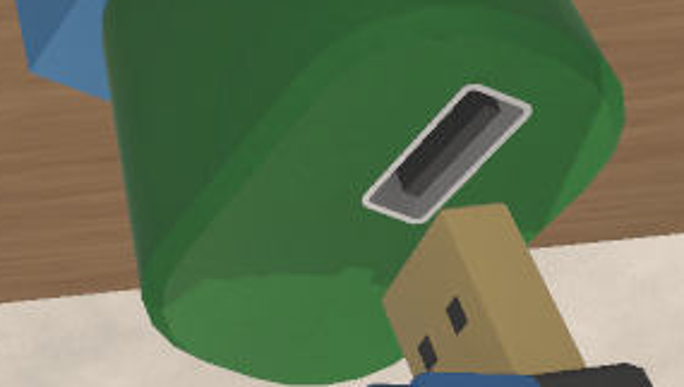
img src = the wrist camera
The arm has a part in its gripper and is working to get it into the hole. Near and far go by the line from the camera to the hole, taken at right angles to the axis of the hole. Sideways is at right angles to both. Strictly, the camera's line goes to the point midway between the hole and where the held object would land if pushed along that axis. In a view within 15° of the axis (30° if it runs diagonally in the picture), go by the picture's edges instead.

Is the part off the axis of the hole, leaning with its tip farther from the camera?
no
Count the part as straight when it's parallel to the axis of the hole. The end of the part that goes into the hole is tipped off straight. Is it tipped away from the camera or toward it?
toward
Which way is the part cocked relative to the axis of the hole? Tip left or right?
left
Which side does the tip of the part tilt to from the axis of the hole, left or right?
left
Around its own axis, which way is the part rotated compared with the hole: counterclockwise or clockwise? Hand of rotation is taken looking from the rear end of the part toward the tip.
counterclockwise
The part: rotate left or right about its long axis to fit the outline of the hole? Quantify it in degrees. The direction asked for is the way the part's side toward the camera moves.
right, 22 deg
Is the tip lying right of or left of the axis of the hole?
left
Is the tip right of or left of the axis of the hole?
left
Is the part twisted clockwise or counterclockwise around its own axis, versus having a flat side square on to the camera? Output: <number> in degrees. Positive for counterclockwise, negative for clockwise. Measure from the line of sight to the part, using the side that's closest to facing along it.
-30
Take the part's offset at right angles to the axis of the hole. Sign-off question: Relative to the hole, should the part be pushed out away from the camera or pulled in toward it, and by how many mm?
Out away from the camera, 3.6 mm
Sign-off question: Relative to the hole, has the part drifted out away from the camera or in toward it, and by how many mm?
In toward the camera, 3.6 mm
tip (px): [439, 251]
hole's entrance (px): [444, 156]
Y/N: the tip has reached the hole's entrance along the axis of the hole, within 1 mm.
no
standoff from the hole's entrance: 11.3 mm
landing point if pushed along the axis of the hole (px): [394, 135]
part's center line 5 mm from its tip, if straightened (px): [462, 310]
